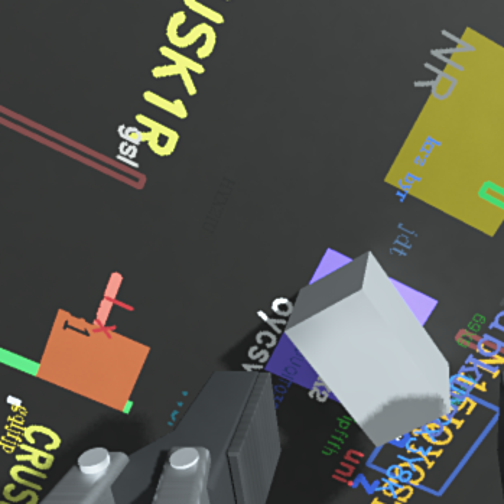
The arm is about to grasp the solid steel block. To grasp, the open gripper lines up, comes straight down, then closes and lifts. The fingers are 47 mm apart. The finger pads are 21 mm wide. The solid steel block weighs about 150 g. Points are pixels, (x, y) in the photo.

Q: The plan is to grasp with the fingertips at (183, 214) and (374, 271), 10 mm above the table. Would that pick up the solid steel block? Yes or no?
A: No
